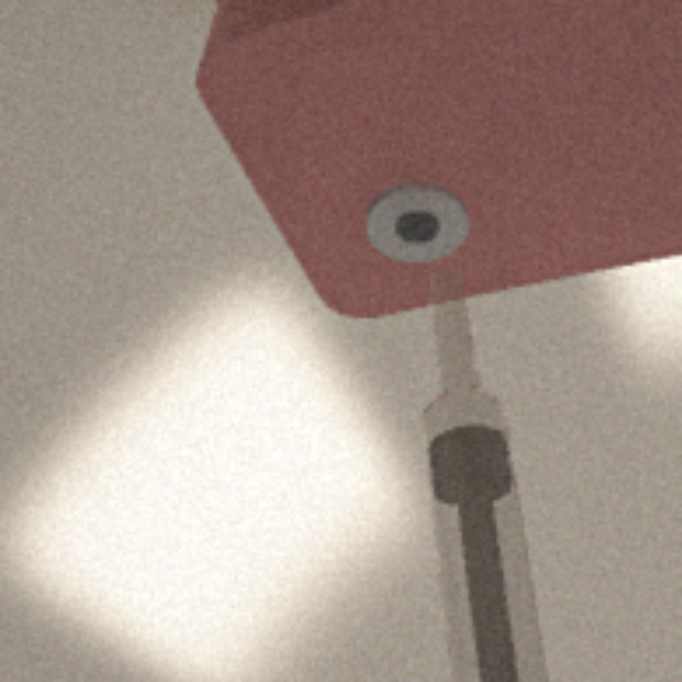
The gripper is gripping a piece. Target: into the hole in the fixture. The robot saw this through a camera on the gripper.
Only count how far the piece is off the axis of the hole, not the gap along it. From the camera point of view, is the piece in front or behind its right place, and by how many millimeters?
In front, 6.3 mm

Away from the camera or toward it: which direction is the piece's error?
Toward the camera.

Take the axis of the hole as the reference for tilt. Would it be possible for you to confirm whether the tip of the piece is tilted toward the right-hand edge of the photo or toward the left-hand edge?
It is tilted toward the left-hand edge.

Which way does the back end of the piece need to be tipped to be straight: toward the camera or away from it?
The back end needs to be tipped toward the camera.

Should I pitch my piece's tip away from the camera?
Yes.

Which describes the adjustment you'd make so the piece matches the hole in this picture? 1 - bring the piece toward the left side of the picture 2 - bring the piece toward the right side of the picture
1

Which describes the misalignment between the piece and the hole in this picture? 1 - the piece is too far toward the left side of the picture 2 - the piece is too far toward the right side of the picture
2
